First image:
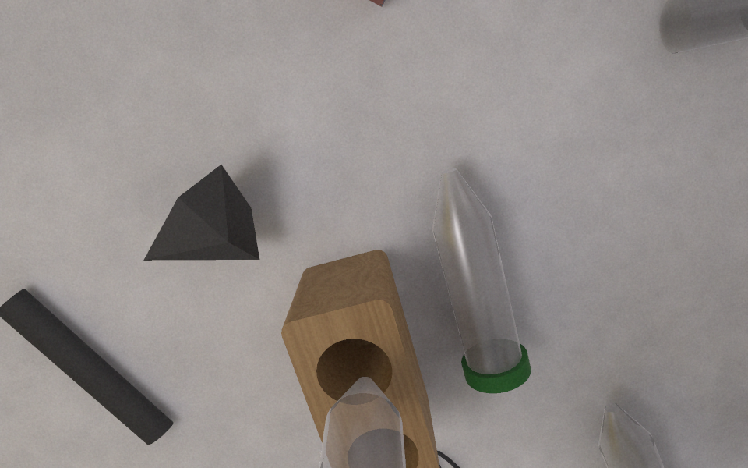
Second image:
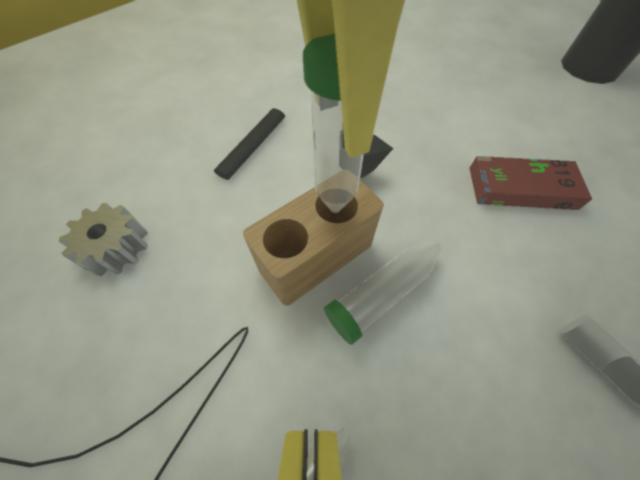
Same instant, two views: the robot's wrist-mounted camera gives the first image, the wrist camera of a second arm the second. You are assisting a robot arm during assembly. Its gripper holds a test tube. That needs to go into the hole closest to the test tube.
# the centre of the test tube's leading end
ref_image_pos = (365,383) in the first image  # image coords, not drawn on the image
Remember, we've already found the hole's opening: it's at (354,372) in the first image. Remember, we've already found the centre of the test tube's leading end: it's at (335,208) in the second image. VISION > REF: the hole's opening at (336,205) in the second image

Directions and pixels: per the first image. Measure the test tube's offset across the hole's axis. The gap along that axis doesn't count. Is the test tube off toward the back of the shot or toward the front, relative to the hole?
Toward the back
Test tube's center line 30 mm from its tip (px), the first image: (363,448)
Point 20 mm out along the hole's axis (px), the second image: (338,184)
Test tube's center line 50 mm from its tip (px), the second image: (338,144)
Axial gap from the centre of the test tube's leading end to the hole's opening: 2.8 mm
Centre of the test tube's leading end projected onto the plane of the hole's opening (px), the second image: (335,211)
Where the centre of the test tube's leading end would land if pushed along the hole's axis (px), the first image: (365,379)

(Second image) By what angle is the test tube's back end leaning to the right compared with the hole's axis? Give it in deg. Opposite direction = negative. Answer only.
-1
